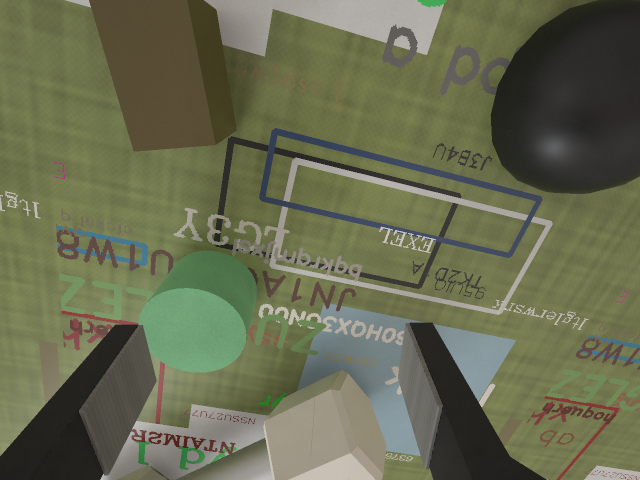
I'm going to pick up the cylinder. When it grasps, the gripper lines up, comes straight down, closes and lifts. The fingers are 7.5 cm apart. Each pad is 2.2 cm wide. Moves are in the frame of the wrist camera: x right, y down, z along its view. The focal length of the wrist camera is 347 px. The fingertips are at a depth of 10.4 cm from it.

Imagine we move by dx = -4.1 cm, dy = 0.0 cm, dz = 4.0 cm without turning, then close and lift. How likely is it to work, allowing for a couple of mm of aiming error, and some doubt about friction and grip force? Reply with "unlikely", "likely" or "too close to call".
likely

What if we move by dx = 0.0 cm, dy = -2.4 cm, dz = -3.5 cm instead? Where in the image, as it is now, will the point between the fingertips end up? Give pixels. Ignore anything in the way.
(255, 288)

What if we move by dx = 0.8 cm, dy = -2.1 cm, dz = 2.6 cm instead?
(305, 273)

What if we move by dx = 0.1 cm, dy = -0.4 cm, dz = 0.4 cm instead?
(283, 333)

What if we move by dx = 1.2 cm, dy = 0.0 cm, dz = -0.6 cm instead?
(318, 359)
